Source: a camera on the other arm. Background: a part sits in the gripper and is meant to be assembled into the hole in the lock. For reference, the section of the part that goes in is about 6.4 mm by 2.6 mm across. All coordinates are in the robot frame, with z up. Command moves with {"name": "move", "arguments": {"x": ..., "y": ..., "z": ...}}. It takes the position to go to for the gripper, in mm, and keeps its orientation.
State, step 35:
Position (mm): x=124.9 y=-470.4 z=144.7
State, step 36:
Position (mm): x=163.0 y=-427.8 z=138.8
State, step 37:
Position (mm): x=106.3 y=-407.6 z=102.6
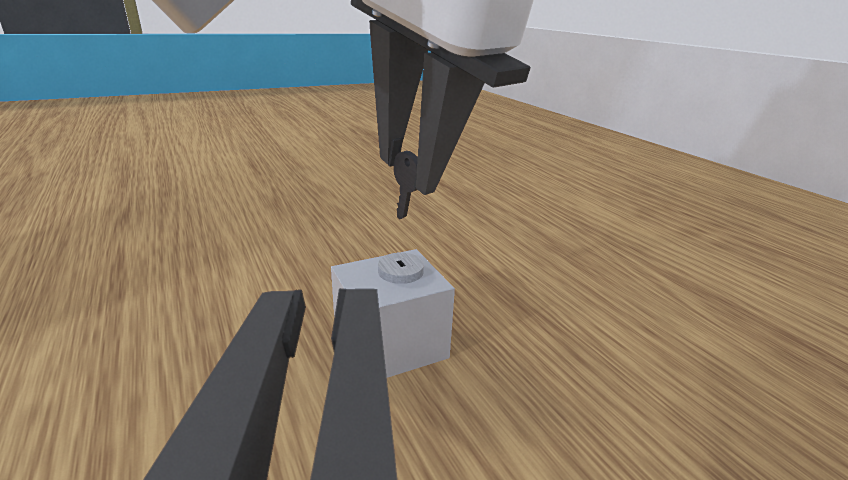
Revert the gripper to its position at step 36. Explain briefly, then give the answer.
Now at x=106.3 y=-407.6 z=102.6
Move by x=56.7 y=-20.2 z=36.2
x: 106.3 + 56.7 = 163.0
y: -407.6 - 20.2 = -427.8
z: 102.6 + 36.2 = 138.8
So: {"name": "move", "arguments": {"x": 163.0, "y": -427.8, "z": 138.8}}
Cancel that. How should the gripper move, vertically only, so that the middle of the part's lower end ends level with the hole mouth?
{"name": "move", "arguments": {"x": 106.3, "y": -407.6, "z": 75.9}}
